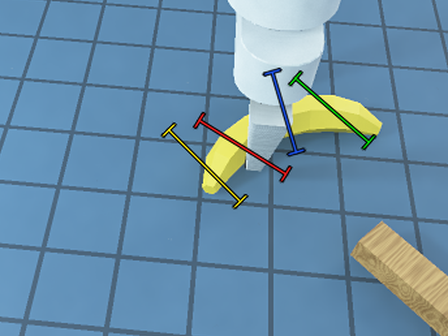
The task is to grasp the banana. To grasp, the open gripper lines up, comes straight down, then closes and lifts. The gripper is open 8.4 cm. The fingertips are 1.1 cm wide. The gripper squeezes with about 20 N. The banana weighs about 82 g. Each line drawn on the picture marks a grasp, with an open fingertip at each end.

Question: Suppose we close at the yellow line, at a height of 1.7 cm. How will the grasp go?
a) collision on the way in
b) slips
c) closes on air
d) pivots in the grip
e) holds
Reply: b
